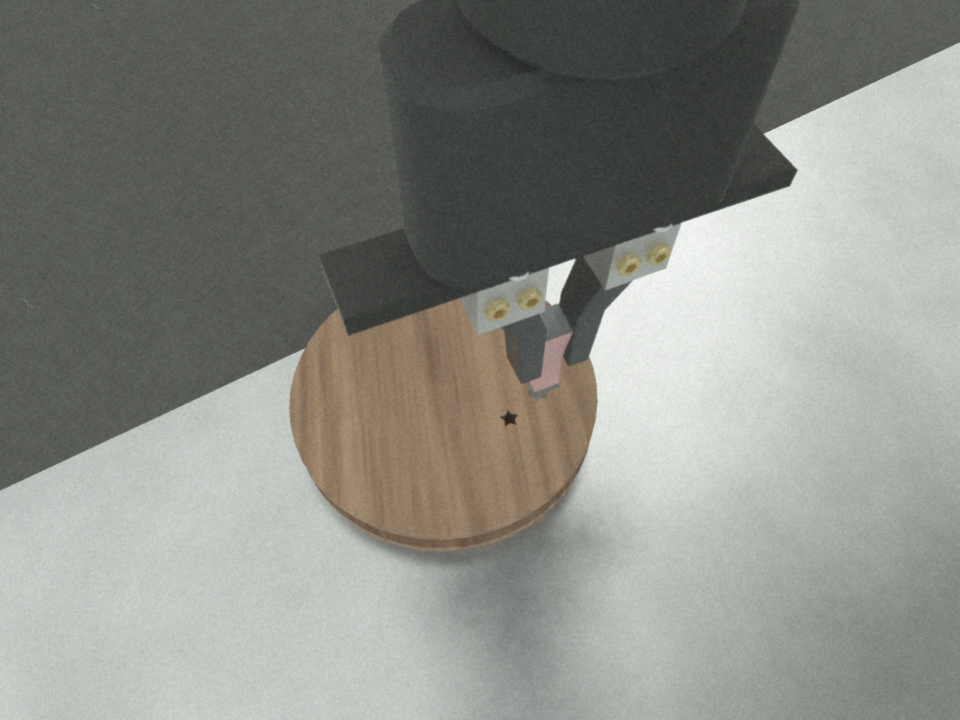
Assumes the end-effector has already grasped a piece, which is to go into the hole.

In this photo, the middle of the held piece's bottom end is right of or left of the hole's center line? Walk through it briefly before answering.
Tip at (537, 393), hole at (509, 418)
Gap along the axis ≈ 12.8 mm
Pushed straight in, it lands at (535, 412)
Its miss has a component of 25.3 px right
Scale that way ≈ 2.87 px/mm
Offset = 25.3 / 2.87 = 8.8 mm
Answer: right

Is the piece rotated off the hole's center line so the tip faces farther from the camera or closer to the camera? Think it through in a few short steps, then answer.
Tip at (537, 393)
30 mm back along its center line: (544, 354)
If it were straight, that would be at (543, 343)
The difference has a component of 10.4 px closer to the camera
At about 2.79 px/mm, that's 10.4 / 2.79 = 3.7 mm
Its tail end leans asin(3.7 / 30) = 7° that way, so its tip points farther from the camera
Answer: farther

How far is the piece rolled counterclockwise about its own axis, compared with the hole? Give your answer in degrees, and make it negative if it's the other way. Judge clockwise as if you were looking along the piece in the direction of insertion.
+14

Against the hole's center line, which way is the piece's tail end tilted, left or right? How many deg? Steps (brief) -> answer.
Tip at (537, 393)
30 mm back along its center line: (544, 354)
If it were straight, that would be at (543, 343)
The difference has a component of 2.3 px right
At about 3.38 px/mm, that's 2.3 / 3.38 = 0.7 mm
Its tail end leans asin(0.7 / 30) = 1° that way, so its tip points left
Answer: 1° right

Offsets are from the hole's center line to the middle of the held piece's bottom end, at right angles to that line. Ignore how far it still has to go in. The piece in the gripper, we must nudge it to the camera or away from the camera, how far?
To the camera, 3.4 mm.

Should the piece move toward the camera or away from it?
toward

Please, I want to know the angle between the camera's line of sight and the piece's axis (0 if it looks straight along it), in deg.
23

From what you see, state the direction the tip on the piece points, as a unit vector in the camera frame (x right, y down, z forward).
[0.00, 0.43, 0.90]

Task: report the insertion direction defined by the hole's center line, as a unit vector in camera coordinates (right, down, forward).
[0.01, 0.54, 0.84]

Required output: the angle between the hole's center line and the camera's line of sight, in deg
28

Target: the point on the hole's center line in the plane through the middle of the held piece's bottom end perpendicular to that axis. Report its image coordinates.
(510, 400)
